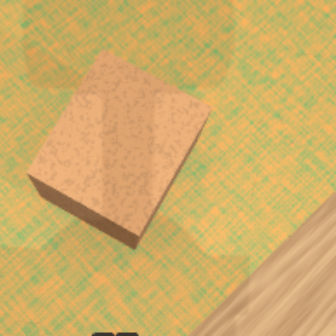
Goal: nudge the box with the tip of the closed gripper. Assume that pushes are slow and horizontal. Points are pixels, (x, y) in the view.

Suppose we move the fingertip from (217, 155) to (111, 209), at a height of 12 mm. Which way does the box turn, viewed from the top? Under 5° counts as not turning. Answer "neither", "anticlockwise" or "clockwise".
clockwise
